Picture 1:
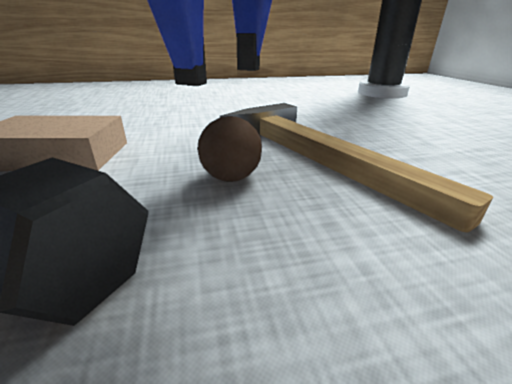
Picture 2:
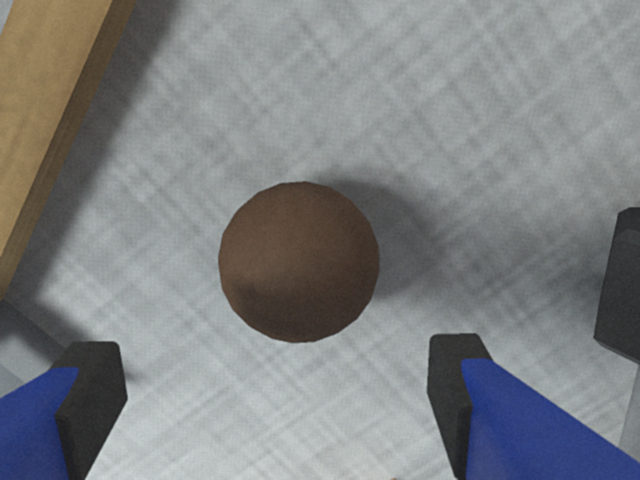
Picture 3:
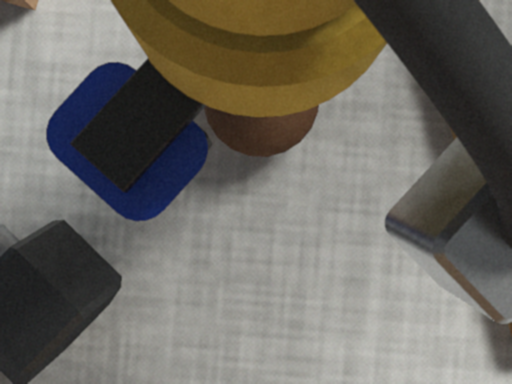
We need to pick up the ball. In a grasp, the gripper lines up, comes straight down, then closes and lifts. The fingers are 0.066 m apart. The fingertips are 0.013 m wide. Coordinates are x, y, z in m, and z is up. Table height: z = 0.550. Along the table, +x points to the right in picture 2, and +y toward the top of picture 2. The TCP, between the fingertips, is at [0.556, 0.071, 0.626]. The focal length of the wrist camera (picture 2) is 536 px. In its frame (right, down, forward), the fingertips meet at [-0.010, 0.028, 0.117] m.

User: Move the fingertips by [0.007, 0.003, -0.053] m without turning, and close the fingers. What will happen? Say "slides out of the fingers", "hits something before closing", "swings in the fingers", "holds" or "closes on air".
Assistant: holds

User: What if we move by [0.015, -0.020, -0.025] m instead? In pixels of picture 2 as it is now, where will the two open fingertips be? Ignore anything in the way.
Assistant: [219, 384] and [460, 379]

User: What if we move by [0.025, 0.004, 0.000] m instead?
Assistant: [237, 353] and [543, 347]
